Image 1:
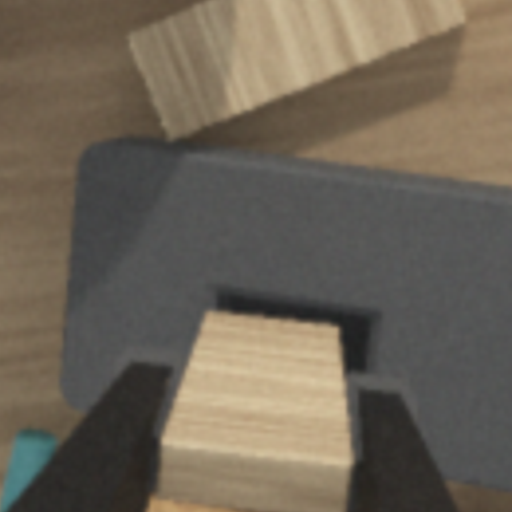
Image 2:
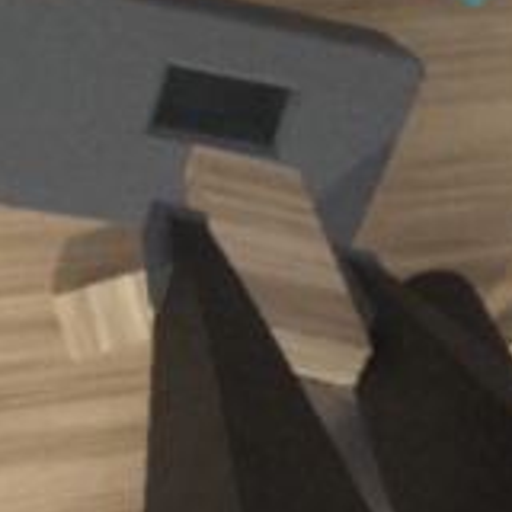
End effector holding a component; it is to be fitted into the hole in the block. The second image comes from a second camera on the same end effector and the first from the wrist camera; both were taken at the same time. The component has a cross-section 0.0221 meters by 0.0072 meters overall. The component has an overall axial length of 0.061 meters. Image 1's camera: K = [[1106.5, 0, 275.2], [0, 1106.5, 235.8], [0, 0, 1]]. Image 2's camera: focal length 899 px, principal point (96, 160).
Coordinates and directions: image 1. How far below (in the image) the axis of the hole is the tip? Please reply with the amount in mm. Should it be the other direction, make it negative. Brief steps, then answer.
Tip at (270, 338), hole at (287, 344)
Gap along the axis ≈ 18.8 mm
Pushed straight in, it lands at (291, 314)
Its miss has a component of 30.9 px up in the image
Scale that way ≈ 5.23 px/mm
Offset = 30.9 / 5.23 = 5.9 mm
So: -5.9

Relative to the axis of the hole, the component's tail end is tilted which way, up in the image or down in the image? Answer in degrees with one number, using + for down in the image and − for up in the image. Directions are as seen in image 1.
1

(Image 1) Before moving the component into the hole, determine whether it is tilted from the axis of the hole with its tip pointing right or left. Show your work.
Tip at (270, 338)
50 mm back along its center line: (257, 446)
If it were straight, that would be at (187, 437)
The difference has a component of 69.0 px right
At about 7.75 px/mm, that's 69.0 / 7.75 = 8.9 mm
Its tail end leans asin(8.9 / 50) = 10° that way, so its tip points left
So: Left
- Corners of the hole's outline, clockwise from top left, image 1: (215, 294), (371, 319), (360, 396), (207, 368)
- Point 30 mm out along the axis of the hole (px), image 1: (251, 391)
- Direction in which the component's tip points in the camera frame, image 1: [0.03, -0.18, 0.98]
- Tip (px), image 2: (240, 172)
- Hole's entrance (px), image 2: (224, 110)
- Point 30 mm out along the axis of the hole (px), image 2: (267, 171)
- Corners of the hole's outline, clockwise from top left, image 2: (171, 67), (295, 92), (274, 150), (153, 128)
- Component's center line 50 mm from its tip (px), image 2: (279, 307)
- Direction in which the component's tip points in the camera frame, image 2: [0.03, -0.41, 0.91]
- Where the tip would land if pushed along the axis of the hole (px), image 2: (216, 134)

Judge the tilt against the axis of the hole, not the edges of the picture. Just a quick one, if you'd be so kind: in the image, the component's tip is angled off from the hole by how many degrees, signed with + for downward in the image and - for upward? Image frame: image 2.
+2°

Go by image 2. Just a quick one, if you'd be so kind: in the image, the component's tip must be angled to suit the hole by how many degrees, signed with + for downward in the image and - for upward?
-2°
